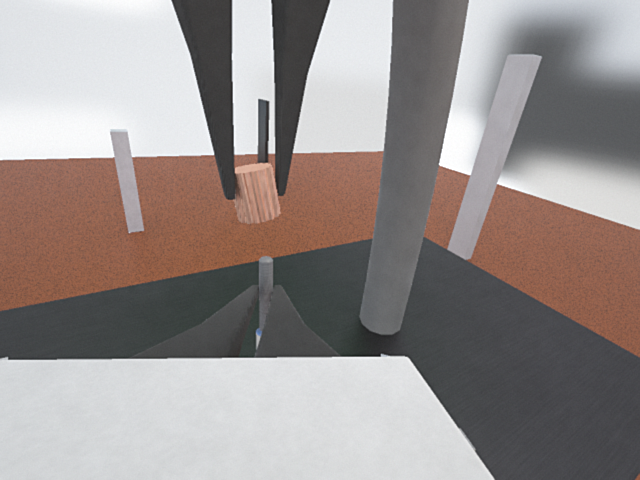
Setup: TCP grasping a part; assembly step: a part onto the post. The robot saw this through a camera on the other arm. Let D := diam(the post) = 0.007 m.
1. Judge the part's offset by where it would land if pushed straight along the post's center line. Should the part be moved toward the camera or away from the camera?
toward the camera

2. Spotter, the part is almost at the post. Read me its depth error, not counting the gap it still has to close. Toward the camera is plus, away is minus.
-10 mm

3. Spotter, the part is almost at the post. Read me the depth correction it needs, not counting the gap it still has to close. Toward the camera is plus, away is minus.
+10 mm

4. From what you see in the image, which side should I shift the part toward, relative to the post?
The right

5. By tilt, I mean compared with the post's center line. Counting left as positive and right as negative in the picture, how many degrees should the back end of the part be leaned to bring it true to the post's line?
-10°

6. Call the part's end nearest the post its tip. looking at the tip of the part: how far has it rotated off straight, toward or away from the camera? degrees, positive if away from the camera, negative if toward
+5°

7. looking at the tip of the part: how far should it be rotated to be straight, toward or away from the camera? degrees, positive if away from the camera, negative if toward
-5°
